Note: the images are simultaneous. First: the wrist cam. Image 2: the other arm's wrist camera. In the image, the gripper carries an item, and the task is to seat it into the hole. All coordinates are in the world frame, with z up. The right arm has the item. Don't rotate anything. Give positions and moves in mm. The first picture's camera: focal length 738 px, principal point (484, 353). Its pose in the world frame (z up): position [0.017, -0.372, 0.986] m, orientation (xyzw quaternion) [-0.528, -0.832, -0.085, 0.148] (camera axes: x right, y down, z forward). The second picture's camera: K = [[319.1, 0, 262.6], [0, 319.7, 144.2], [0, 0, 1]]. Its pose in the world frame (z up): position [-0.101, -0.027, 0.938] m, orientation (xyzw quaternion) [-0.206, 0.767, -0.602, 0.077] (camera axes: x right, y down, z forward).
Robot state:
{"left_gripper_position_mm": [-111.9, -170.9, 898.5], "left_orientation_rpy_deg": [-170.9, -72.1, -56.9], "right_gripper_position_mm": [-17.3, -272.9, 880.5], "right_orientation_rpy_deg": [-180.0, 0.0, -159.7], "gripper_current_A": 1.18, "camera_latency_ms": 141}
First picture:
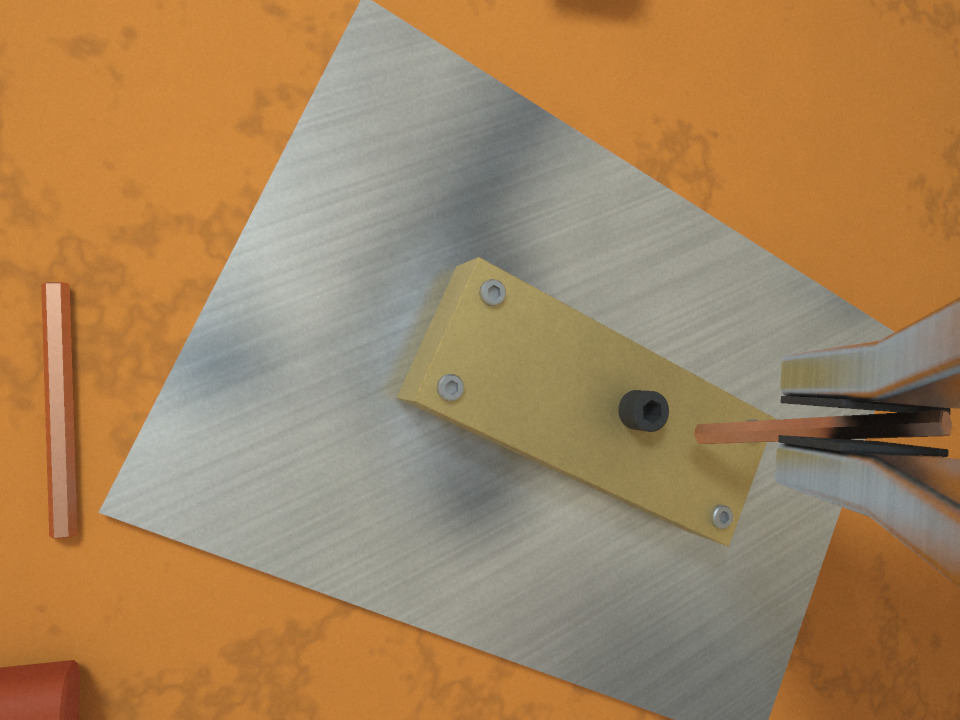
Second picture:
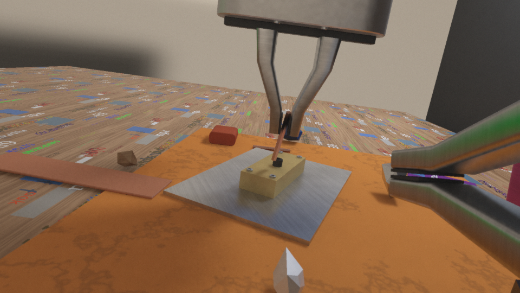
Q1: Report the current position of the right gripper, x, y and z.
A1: [-17.3, -272.9, 880.5]
